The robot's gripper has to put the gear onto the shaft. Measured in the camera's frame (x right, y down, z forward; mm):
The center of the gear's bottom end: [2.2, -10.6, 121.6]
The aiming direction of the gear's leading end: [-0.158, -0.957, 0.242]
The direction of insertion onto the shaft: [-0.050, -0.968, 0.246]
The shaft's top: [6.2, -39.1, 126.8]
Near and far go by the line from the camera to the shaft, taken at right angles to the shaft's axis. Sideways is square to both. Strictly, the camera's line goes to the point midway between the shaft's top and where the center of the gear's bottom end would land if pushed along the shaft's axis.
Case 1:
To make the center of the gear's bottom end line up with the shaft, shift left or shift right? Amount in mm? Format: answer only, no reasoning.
6 mm right
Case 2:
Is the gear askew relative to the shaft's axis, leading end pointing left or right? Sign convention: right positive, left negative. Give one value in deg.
-6
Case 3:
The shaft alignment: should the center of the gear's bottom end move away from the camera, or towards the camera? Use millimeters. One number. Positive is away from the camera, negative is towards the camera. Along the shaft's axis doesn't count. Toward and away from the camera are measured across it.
-2
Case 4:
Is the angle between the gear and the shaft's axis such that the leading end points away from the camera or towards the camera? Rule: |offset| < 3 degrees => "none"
none
